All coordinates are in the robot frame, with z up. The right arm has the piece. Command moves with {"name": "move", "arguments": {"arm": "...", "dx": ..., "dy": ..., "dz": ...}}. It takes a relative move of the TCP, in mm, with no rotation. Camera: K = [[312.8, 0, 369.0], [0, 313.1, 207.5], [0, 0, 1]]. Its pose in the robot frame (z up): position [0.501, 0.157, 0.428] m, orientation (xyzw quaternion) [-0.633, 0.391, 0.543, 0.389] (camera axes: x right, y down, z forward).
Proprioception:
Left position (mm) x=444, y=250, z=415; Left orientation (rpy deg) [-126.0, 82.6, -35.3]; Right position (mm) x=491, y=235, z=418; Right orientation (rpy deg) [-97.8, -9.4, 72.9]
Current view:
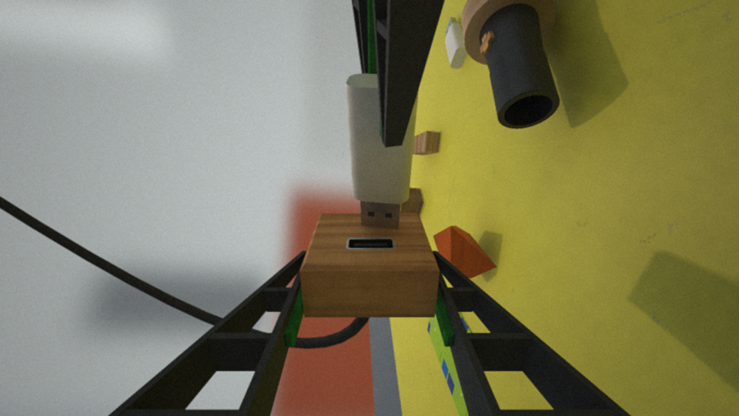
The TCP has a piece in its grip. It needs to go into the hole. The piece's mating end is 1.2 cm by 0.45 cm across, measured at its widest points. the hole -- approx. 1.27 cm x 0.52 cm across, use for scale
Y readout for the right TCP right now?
235 mm
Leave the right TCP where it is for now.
{"name": "move", "arguments": {"arm": "right", "dx": 0, "dy": 0, "dz": 0}}
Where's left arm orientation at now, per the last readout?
[-126.0, 82.6, -35.3]
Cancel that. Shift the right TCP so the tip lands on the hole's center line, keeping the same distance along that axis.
{"name": "move", "arguments": {"arm": "right", "dx": 0, "dy": -11, "dz": 4}}
